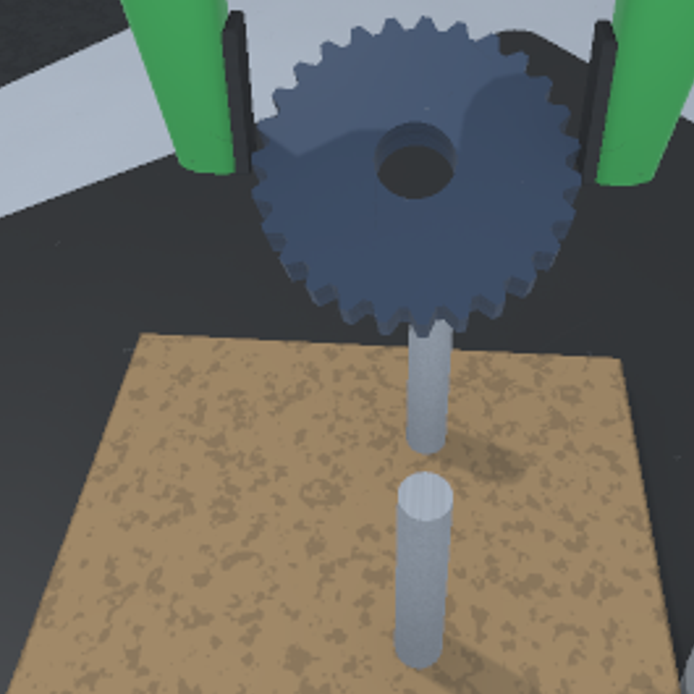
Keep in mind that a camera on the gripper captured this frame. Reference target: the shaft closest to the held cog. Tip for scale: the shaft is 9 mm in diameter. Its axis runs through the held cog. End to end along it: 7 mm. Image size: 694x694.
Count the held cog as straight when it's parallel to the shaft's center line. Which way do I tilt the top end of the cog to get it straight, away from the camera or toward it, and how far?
Away from the camera, 32.2 degrees

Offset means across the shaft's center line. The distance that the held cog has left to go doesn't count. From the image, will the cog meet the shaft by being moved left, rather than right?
No

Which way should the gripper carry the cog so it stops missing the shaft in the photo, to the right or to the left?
It should carry it to the right.

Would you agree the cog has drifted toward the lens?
No
